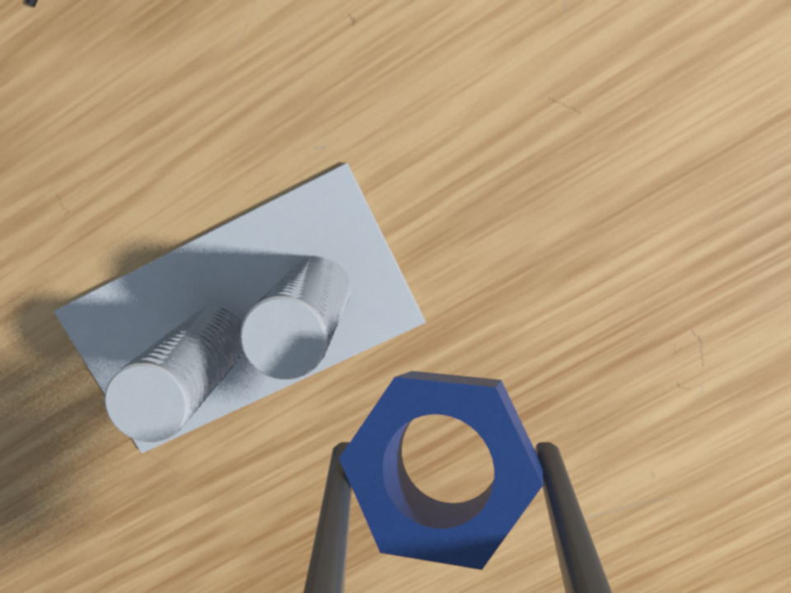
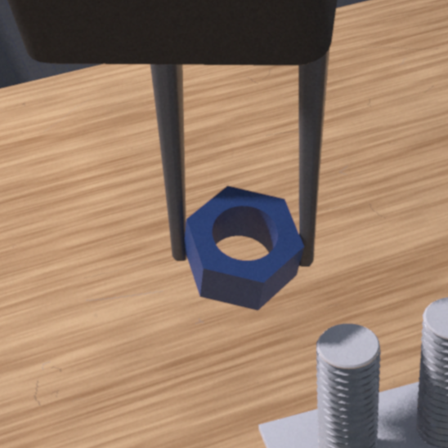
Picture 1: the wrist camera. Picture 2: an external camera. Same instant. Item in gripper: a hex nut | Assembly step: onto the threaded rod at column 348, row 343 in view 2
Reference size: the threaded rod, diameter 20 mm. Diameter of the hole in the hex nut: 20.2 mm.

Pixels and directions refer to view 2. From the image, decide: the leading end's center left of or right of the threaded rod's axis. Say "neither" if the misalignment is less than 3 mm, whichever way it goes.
left

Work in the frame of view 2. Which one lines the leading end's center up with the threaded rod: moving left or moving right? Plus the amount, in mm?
right, 32.8 mm

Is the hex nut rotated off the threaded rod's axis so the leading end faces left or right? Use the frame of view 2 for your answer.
left

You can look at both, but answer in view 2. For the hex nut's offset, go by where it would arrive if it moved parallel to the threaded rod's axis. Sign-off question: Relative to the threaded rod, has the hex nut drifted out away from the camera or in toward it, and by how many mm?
Out away from the camera, 25.5 mm

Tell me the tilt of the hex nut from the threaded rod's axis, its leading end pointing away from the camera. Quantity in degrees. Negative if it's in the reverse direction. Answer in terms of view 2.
17

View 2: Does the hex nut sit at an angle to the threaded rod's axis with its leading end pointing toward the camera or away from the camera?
away
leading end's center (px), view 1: [450, 452]
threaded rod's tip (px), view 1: [282, 339]
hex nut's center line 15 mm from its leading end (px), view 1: [438, 469]
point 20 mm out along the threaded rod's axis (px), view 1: [261, 370]
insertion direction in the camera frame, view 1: [0.03, -0.23, 0.97]
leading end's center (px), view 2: [240, 262]
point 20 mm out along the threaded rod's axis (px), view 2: [348, 295]
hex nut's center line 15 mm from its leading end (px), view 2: [244, 236]
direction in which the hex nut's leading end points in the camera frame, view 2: [-0.10, 0.56, 0.82]
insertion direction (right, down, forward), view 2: [0.05, 0.78, 0.62]
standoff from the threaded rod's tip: 12.7 mm
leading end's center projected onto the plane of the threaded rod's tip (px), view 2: [242, 292]
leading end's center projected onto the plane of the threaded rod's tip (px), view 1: [447, 426]
